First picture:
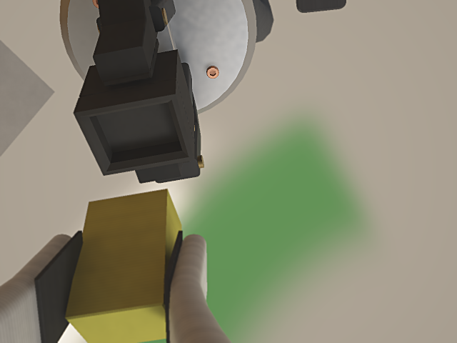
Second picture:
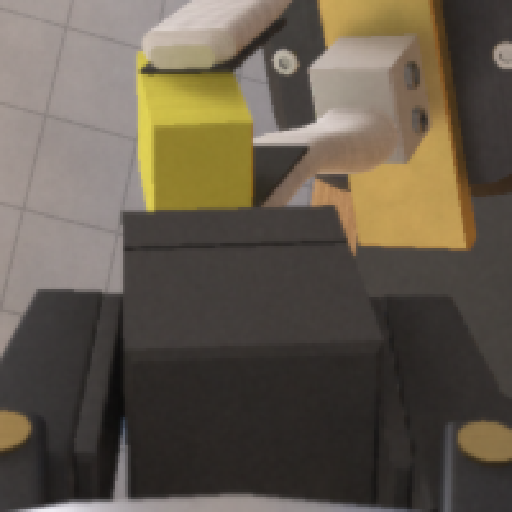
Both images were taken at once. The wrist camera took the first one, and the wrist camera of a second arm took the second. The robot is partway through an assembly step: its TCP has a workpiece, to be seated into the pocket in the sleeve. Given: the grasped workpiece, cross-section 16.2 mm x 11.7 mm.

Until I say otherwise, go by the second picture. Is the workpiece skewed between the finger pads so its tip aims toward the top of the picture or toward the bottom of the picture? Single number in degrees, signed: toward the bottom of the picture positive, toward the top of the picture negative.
4
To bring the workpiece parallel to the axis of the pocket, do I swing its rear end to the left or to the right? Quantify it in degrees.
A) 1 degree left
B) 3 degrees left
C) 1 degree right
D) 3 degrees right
D
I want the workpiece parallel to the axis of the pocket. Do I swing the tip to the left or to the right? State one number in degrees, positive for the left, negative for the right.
3
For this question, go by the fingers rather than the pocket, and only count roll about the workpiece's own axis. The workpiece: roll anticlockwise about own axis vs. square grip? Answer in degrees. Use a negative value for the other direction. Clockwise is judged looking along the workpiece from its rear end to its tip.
10
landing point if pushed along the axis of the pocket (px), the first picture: (146, 139)
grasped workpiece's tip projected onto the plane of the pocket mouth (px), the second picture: (220, 305)
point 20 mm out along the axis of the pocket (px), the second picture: (214, 227)
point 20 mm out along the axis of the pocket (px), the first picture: (128, 192)
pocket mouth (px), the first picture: (137, 137)
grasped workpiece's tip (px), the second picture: (203, 188)
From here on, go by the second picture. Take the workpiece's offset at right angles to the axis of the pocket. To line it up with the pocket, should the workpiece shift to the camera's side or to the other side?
the other side
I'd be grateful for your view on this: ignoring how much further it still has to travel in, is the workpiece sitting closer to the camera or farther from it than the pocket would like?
closer
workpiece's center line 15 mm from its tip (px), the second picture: (189, 137)
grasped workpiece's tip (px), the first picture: (137, 212)
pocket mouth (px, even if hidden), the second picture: (229, 324)
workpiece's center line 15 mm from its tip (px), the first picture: (131, 274)
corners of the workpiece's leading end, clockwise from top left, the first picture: (88, 200), (167, 187), (181, 223), (109, 235)
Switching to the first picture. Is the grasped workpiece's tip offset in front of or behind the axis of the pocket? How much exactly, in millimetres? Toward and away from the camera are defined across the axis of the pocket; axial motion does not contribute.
0.0 mm
